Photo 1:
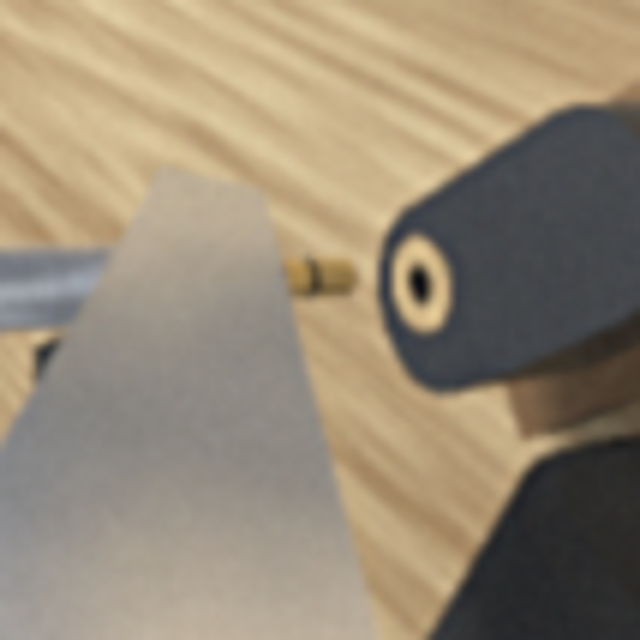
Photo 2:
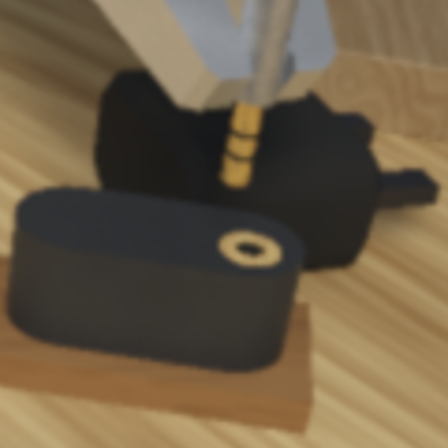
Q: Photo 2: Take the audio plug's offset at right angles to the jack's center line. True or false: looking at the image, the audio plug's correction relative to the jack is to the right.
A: True

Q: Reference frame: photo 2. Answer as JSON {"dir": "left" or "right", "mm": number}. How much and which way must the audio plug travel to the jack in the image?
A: {"dir": "right", "mm": 3.9}

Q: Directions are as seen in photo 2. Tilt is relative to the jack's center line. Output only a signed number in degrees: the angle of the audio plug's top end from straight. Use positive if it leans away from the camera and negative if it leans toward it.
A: -5

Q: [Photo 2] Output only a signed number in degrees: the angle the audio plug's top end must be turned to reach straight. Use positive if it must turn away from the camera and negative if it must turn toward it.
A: 5

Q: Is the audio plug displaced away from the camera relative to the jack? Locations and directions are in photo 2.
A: No

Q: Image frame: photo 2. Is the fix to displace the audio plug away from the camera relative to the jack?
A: Yes
